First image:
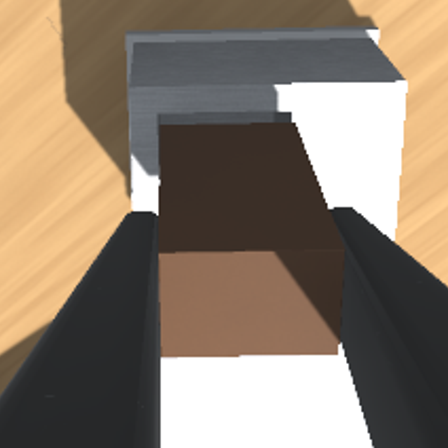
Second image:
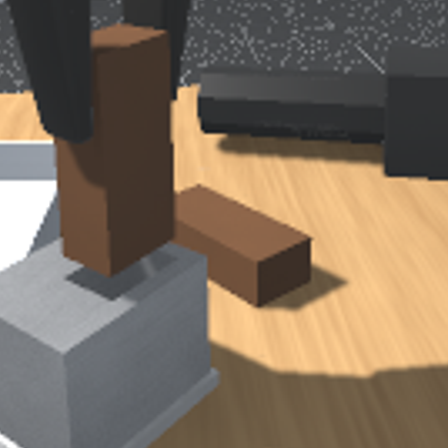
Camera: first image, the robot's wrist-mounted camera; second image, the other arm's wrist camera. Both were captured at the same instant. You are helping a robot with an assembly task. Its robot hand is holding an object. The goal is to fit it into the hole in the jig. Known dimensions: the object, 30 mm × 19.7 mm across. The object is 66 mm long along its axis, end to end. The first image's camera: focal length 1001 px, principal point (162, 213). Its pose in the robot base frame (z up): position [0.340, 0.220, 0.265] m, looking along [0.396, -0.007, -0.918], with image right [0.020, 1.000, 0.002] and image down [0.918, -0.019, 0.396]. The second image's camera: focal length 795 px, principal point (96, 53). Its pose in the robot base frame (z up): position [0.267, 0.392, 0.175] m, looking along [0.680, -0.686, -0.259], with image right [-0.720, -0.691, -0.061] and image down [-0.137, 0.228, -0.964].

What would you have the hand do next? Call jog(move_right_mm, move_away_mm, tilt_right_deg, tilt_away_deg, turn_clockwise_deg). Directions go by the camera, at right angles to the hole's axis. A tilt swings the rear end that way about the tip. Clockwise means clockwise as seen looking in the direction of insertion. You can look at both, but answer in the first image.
jog(-0.1, 0.0, 0, 0, 0)
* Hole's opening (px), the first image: (224, 154)
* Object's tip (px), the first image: (227, 165)
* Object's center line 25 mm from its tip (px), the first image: (234, 208)
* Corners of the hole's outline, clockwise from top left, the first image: (157, 113), (292, 110), (290, 193), (159, 196)
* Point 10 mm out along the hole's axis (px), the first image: (227, 169)
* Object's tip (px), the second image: (120, 246)
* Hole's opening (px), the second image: (121, 268)
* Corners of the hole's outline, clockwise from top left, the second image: (63, 278), (130, 238), (179, 258), (112, 301)
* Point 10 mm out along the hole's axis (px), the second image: (120, 238)
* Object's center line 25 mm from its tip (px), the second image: (116, 171)
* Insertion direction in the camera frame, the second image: [0.06, 0.96, 0.26]
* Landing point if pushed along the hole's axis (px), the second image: (121, 268)
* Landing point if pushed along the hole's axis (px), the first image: (225, 154)
